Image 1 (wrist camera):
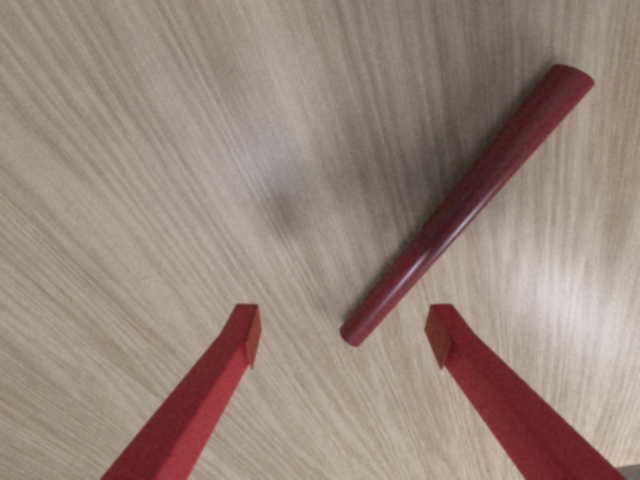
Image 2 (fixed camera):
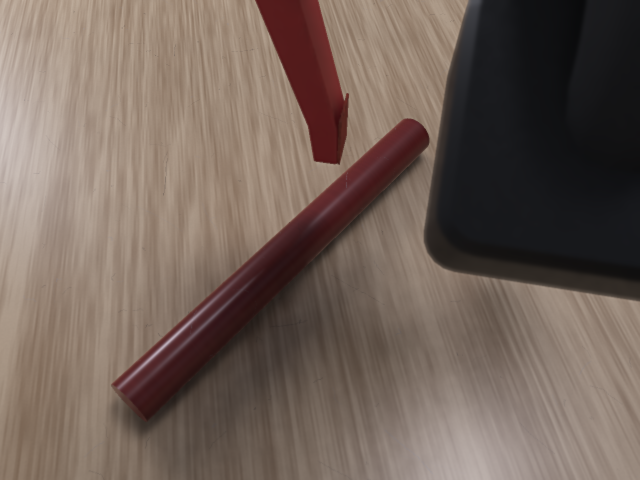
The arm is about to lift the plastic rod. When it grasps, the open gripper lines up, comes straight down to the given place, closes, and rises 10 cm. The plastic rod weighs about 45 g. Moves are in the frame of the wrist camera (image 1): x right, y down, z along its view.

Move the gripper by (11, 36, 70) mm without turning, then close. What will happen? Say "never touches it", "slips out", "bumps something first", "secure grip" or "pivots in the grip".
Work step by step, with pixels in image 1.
Open fingertips: (298, 340) and (404, 340)
Their height above the table: 14 mm
Way in: clear.
The fingers overlap it by 5 mm from their tips.
They meet a corner or a slope.
That's too steep for friction to hold.
Answer: slips out
